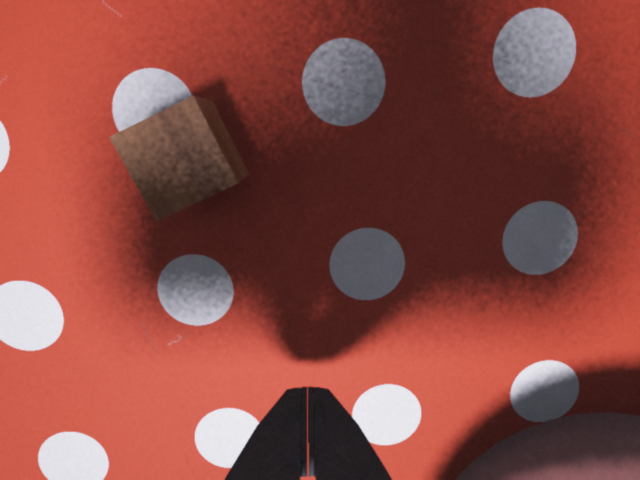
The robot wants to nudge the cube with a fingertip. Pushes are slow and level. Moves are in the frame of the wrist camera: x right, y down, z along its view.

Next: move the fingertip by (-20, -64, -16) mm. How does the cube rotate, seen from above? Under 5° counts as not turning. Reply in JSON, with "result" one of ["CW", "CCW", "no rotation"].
{"result": "CCW"}
